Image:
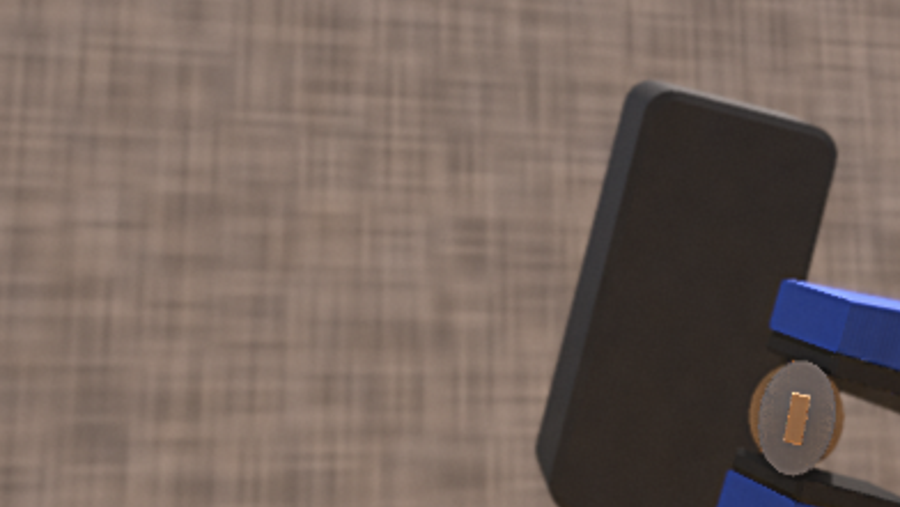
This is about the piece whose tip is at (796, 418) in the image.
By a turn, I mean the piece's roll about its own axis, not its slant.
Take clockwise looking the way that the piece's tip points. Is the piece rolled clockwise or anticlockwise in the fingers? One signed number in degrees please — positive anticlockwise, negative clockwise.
-5
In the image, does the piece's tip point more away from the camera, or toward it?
Toward
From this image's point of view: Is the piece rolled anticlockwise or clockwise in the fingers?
Anticlockwise
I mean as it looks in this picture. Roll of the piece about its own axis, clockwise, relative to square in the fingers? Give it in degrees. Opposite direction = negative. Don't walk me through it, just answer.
-5
